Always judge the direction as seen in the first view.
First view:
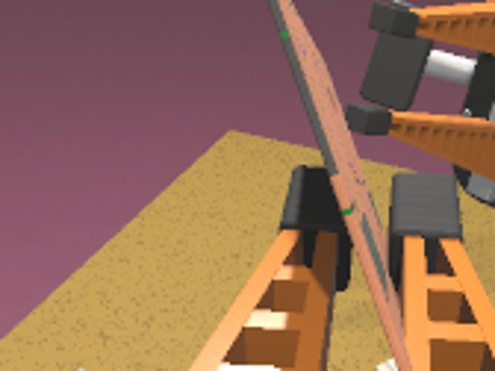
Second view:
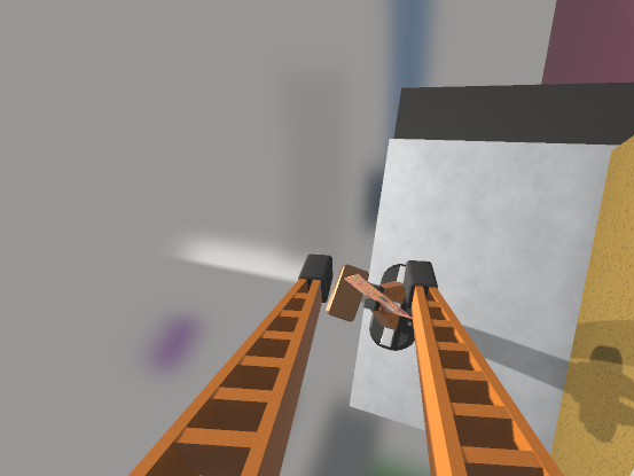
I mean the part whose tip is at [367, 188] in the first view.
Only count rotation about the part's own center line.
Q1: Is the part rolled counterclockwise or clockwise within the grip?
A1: counterclockwise
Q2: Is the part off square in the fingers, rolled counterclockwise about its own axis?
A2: yes
